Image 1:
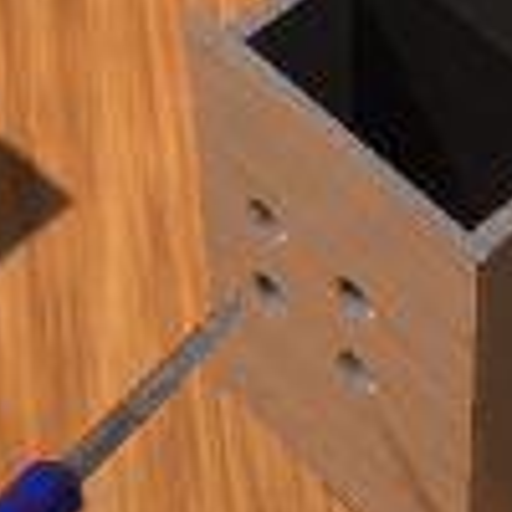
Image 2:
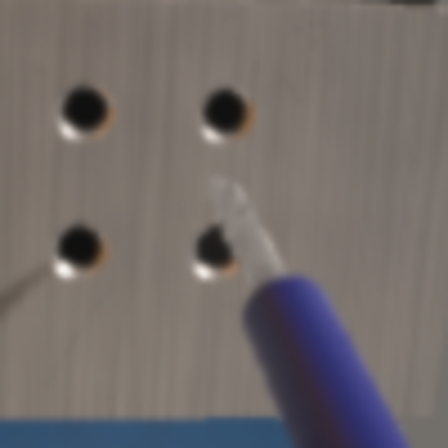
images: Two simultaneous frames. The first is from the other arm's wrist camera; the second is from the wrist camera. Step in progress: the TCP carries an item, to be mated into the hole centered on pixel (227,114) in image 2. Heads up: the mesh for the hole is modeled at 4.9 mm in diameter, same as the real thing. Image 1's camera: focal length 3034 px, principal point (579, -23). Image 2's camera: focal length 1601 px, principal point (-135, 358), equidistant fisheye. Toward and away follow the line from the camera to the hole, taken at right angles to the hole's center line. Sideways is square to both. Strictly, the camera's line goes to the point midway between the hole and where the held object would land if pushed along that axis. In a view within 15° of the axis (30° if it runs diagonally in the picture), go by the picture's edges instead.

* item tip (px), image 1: (240, 299)
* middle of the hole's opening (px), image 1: (265, 220)
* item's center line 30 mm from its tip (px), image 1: (57, 485)
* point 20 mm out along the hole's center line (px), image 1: (128, 323)
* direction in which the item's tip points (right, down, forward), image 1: [0.59, -0.60, 0.53]
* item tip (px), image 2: (214, 176)
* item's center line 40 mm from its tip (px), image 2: (315, 375)
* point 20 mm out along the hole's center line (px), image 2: (274, 159)
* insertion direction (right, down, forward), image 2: [0.00, -0.35, 0.94]
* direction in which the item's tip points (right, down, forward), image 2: [0.00, -0.48, 0.88]
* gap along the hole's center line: 7.9 mm
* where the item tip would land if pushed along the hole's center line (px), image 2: (198, 157)
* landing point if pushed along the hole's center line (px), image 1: (293, 258)

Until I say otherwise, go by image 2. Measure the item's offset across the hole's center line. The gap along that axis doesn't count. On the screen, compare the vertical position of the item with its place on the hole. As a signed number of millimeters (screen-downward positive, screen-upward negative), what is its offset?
+4.6 mm

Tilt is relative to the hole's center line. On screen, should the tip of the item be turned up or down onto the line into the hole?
down

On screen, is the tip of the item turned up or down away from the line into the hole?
up

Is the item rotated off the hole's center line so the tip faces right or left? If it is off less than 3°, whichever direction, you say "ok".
ok

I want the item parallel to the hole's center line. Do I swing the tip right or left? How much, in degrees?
left, 0.1°

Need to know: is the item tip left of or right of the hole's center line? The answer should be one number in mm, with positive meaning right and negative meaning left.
-2.7

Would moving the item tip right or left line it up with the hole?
right

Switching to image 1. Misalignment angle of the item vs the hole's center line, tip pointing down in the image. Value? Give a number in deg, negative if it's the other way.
-7.3

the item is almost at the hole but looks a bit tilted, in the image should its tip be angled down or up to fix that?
its tip should be angled down.
